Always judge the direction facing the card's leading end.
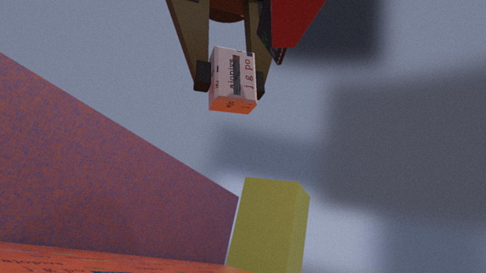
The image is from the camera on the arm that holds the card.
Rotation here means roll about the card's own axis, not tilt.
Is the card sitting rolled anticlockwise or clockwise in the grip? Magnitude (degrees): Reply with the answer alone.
21 deg clockwise
